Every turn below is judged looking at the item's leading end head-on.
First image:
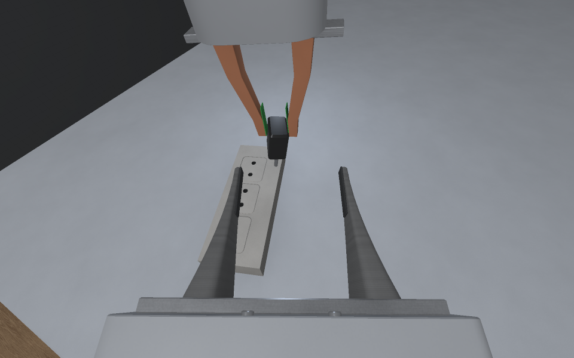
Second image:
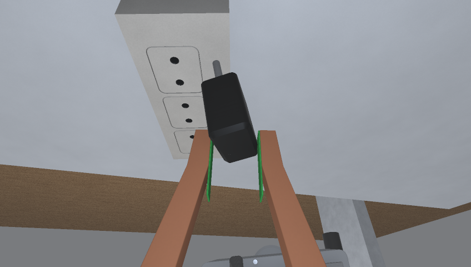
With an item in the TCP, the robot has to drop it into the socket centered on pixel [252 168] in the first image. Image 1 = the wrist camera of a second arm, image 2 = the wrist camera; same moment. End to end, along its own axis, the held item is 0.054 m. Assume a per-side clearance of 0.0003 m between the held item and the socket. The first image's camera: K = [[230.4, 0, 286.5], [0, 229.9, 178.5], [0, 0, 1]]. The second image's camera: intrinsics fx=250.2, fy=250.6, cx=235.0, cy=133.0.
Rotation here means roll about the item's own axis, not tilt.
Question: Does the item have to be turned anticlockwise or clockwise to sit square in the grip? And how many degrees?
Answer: anticlockwise, 14.3 deg
